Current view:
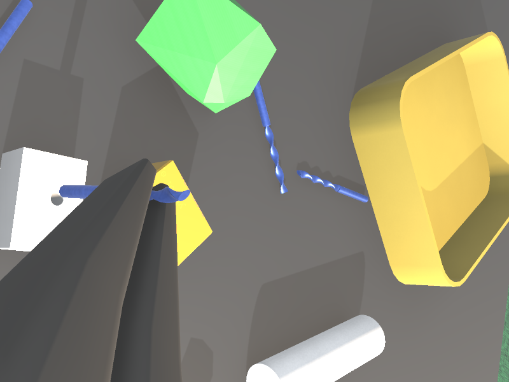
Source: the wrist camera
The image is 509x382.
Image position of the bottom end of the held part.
[64, 191]
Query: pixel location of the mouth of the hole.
[57, 198]
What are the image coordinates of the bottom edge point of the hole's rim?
[58, 205]
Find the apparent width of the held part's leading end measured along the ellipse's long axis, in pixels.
13
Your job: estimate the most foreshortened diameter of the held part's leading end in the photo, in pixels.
12
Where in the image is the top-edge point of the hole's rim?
[56, 192]
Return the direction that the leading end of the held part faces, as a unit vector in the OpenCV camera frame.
[-0.70, -0.01, 0.72]
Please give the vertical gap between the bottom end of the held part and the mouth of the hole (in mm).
3
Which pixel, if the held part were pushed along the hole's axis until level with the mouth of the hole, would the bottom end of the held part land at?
[60, 192]
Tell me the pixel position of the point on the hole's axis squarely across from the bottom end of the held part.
[61, 198]
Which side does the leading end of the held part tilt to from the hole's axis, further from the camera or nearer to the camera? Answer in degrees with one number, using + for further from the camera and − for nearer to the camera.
2
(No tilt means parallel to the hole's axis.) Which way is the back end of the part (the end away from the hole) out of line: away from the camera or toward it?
Toward it
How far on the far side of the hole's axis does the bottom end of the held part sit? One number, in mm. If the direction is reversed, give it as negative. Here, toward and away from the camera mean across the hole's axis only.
1
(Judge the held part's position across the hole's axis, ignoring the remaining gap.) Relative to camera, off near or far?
Far
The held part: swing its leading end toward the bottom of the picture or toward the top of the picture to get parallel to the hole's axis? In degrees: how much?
5 degrees down
